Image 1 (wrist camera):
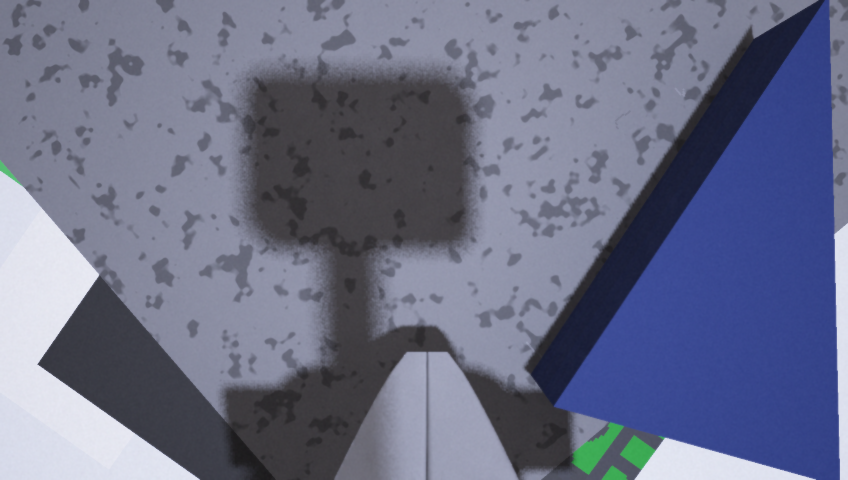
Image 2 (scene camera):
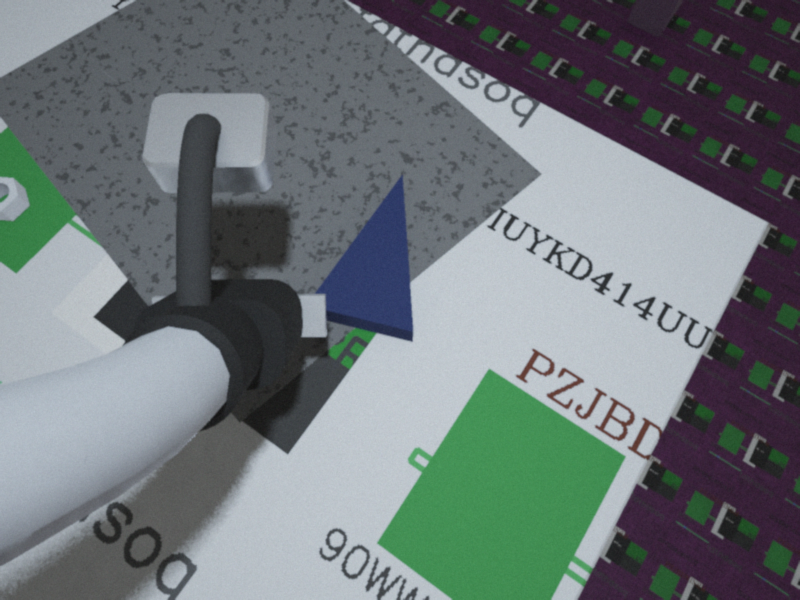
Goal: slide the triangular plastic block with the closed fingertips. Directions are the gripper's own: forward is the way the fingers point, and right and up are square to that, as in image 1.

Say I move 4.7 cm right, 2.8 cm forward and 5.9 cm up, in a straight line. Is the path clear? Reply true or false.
true

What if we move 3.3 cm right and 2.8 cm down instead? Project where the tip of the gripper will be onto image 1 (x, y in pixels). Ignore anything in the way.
(542, 428)
